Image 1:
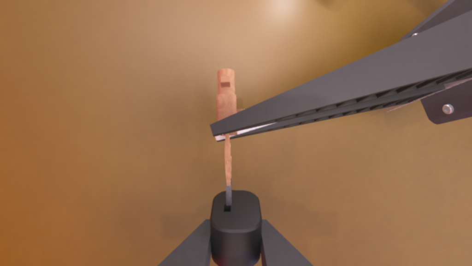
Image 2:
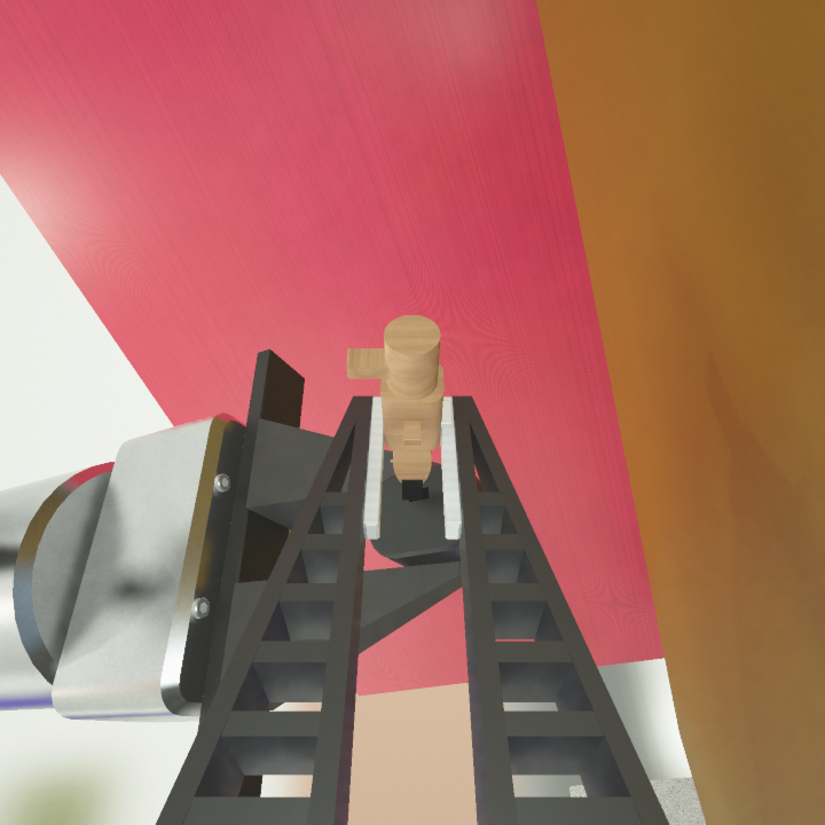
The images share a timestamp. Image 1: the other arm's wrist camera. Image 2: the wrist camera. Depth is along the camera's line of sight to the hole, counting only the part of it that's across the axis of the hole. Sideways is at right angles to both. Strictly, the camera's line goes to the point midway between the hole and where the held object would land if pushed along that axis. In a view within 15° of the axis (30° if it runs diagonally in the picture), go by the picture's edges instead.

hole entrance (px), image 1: (227, 207)
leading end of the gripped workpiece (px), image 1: (229, 205)
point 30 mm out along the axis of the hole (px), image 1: (226, 140)
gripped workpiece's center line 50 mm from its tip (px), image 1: (226, 88)
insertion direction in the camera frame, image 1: [0.00, 0.95, 0.32]
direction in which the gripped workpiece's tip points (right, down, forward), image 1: [0.03, 0.99, -0.15]
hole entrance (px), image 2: (418, 494)
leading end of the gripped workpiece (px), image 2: (412, 495)
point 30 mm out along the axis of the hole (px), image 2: (348, 442)
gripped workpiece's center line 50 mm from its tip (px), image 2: (412, 366)
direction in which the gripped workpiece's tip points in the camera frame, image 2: [0.00, 0.53, 0.85]
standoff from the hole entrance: 1.9 mm
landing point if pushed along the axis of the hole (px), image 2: (416, 498)
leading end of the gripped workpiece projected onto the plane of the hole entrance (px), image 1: (229, 208)
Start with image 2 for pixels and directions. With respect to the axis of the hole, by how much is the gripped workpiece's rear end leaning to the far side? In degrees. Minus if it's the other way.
-19.9
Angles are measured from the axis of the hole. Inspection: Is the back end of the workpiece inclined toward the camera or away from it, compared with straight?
The back end is inclined 19.9° toward the camera.
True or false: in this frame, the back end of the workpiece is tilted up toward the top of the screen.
True
